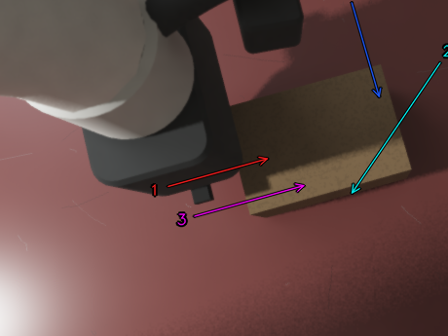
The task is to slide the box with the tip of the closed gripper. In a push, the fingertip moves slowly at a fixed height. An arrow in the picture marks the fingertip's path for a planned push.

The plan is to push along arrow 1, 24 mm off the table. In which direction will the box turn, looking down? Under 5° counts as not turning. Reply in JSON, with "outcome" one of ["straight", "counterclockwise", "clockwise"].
{"outcome": "straight"}
